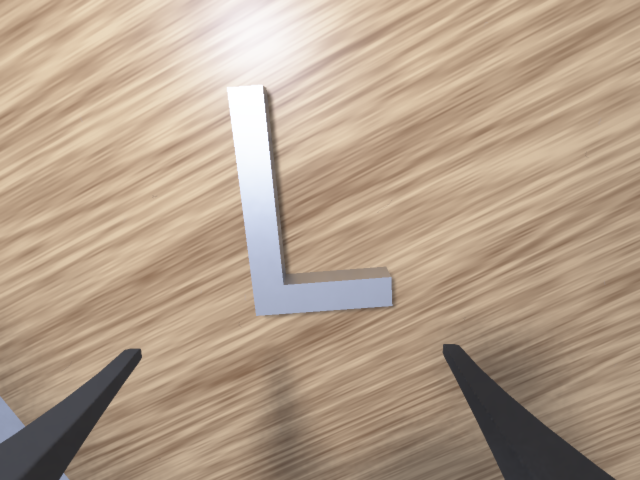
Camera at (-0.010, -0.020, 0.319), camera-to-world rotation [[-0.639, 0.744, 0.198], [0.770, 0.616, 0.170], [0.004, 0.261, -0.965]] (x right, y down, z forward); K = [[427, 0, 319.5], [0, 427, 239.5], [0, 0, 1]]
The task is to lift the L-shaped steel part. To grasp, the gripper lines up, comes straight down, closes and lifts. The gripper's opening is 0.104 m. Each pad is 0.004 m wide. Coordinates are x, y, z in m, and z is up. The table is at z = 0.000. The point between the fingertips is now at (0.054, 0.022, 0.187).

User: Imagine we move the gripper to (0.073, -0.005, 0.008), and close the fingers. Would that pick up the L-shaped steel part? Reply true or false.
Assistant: true

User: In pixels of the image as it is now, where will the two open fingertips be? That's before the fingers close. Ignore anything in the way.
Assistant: (192, 227) and (331, 225)

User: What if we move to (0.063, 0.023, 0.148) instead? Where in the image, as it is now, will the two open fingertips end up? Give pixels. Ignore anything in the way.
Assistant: (167, 323) and (404, 320)

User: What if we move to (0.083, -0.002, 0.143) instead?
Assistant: (99, 317) and (331, 313)
